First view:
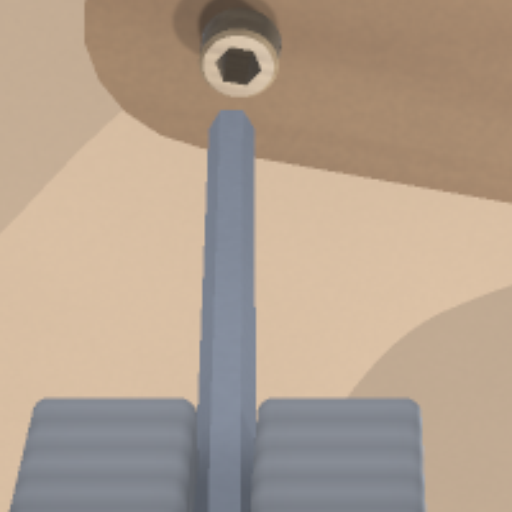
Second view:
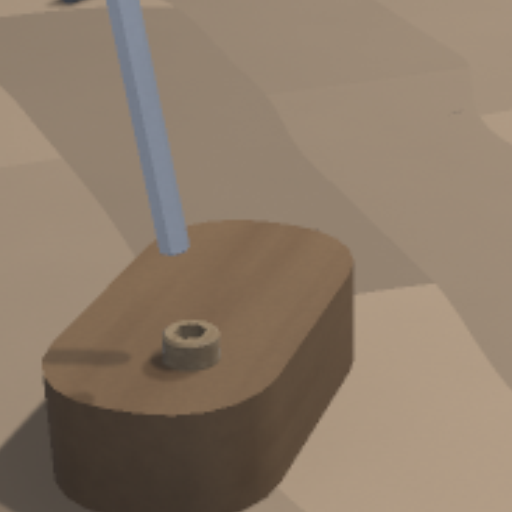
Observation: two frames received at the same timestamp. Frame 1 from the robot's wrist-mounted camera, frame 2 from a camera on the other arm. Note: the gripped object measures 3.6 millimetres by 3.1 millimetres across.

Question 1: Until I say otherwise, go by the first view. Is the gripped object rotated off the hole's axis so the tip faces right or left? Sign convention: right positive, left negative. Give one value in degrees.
-3
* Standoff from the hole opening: 10.4 mm
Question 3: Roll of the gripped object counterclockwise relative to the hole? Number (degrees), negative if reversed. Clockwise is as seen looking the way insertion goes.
11
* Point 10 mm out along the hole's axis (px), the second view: [185, 255]
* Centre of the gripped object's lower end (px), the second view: [175, 251]
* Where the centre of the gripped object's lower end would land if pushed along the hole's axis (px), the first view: [241, 53]
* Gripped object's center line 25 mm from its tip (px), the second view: [130, 39]
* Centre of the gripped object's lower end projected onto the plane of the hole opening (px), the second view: [180, 329]
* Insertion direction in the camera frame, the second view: [-0.06, 0.87, 0.49]
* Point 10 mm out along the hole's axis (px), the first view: [229, 137]
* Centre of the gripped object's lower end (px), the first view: [231, 127]
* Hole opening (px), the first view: [238, 66]
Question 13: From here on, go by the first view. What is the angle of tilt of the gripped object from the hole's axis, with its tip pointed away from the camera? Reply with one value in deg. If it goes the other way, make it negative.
9
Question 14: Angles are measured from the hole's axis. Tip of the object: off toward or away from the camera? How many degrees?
Away, 9°
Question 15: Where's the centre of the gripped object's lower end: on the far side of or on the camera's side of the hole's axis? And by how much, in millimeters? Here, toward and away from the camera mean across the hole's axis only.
Camera's side, 1.3 mm
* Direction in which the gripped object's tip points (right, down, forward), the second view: [0.09, 0.90, 0.42]
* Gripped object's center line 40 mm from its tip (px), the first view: [226, 429]
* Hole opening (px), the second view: [190, 331]
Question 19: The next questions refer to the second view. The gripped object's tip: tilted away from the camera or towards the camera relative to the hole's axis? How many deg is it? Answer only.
Towards, 6 degrees
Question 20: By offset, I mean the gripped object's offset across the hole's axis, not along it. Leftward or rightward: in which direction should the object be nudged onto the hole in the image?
Rightward
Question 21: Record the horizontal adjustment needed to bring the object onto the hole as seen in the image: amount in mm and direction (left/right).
1.2 mm right
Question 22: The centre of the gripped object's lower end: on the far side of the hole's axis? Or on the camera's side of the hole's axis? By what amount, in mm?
Far side, 0.5 mm
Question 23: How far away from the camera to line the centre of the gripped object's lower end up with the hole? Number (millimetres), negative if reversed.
-0.5
